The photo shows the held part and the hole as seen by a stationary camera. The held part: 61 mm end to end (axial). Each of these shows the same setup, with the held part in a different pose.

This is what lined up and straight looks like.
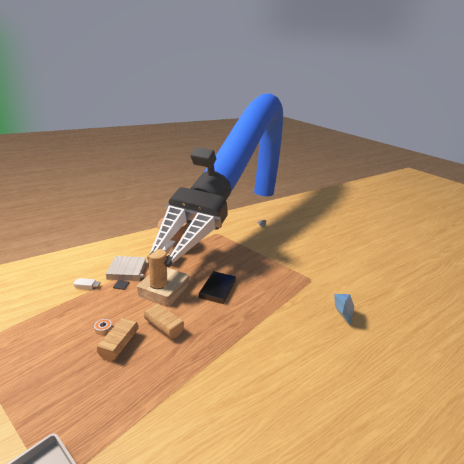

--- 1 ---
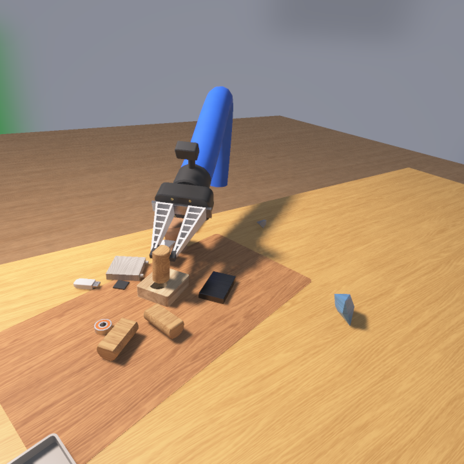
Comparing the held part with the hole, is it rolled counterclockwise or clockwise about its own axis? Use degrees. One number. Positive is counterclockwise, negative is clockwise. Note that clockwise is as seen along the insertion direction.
1
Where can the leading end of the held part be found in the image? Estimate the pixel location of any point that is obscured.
(160, 278)
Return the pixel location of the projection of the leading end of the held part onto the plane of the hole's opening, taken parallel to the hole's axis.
(160, 281)

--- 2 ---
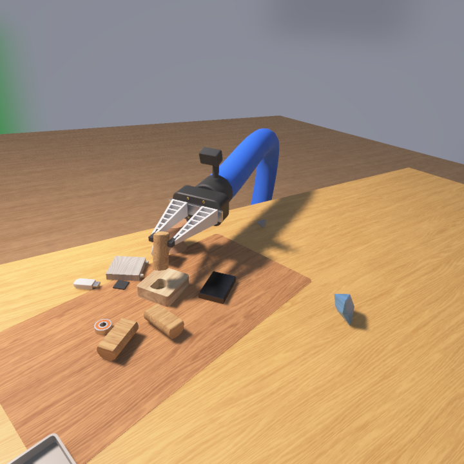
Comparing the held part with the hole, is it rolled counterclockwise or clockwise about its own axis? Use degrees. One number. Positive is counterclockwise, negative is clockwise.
20
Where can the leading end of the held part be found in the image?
(159, 268)
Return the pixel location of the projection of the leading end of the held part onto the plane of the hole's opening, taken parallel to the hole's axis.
(160, 282)
